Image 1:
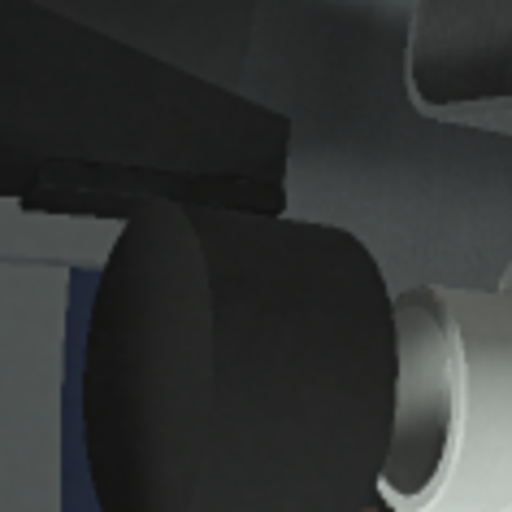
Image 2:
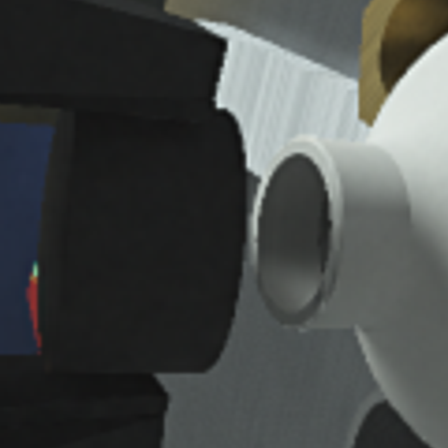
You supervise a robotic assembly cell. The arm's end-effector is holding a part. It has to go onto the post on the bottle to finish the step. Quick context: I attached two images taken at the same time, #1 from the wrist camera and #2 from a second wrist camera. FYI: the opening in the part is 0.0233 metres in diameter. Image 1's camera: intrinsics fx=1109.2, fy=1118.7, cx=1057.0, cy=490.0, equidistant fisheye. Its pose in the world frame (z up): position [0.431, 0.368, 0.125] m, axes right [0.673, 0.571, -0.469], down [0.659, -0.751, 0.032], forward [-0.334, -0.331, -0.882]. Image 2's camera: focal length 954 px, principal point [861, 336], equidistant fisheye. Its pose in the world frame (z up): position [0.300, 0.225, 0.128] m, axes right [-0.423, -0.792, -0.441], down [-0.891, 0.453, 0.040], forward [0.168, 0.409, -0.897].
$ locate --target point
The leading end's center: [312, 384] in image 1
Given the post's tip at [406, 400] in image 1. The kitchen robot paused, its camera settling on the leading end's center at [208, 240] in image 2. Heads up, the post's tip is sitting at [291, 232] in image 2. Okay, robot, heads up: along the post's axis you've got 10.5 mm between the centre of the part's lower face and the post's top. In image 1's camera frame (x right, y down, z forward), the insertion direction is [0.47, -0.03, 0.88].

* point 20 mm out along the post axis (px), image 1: [217, 397]
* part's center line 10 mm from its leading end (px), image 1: [220, 381]
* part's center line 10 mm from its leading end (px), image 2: [123, 233]
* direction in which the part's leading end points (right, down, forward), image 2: [0.57, 0.02, 0.82]
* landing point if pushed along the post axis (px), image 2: [288, 242]
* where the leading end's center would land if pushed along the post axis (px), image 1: [408, 387]

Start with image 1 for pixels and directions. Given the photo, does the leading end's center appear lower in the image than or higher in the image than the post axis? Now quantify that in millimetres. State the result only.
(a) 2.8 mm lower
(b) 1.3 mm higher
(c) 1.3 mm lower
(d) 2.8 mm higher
b

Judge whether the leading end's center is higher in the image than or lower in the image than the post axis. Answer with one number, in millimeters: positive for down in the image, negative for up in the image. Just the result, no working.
-1.3

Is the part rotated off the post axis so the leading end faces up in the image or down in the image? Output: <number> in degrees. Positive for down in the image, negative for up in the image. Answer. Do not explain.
1

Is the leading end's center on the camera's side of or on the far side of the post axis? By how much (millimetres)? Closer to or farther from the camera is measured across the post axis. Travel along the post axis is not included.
0.3 mm to the camera's side

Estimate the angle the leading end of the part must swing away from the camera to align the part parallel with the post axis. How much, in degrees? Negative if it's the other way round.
-9

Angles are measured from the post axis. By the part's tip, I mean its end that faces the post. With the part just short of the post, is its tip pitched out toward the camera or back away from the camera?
Back away from the camera

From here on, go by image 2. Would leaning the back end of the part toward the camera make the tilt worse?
No

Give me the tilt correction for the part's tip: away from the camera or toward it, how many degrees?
Away from the camera, 9°

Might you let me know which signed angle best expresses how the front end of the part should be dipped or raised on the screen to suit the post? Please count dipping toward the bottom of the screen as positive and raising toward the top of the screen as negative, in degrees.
-3°

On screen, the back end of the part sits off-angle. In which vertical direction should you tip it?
Down
